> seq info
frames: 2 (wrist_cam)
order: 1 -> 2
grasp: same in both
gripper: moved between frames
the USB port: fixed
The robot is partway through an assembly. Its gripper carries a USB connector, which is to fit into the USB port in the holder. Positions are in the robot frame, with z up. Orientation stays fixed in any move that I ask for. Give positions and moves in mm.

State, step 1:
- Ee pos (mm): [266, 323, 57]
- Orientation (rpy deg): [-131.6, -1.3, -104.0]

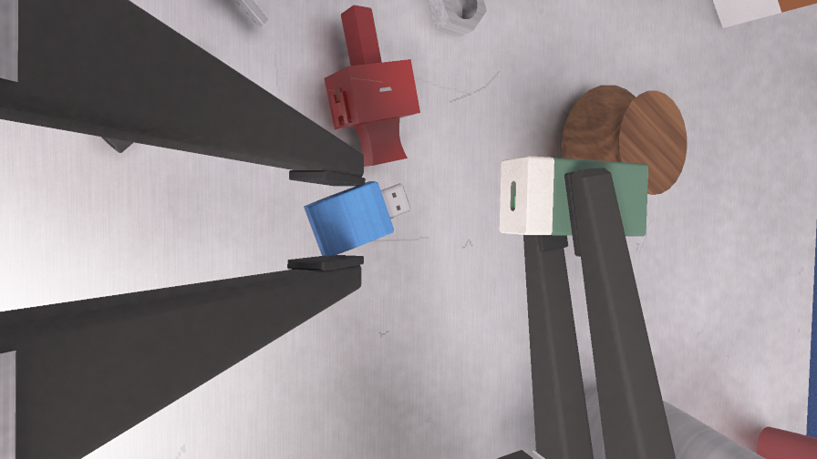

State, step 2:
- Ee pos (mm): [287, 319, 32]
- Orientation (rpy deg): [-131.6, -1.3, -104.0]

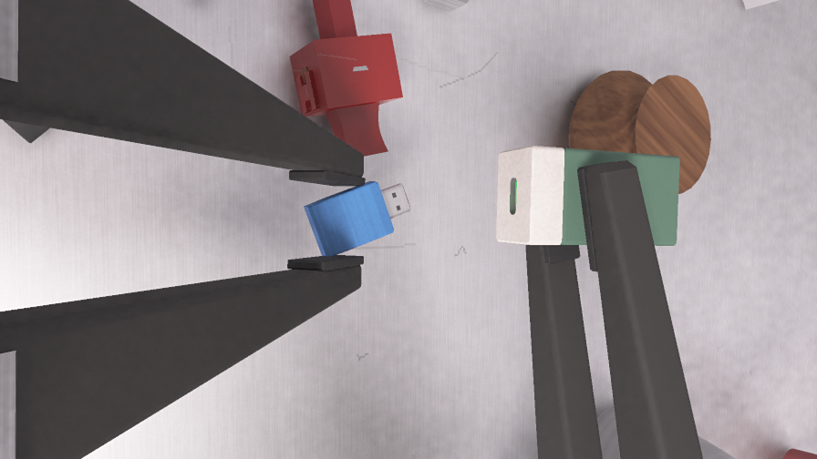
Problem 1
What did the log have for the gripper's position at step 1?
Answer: [266, 323, 57]
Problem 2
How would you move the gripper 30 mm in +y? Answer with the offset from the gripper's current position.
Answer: [0, 30, 0]
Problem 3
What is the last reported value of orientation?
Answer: [-131.6, -1.3, -104.0]
